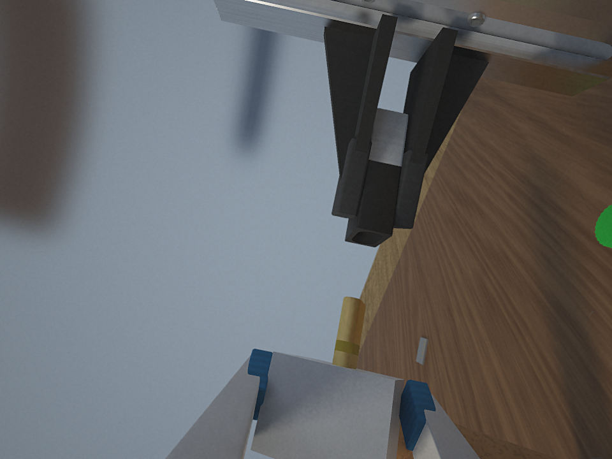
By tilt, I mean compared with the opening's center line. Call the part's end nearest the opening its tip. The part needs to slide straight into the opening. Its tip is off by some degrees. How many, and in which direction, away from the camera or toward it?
5.1 degrees, away from the camera.

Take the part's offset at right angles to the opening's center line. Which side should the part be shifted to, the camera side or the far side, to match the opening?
The camera side, 12 mm.

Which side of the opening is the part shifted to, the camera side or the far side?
The far side, 12 mm.

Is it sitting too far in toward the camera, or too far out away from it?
Too far out away from it
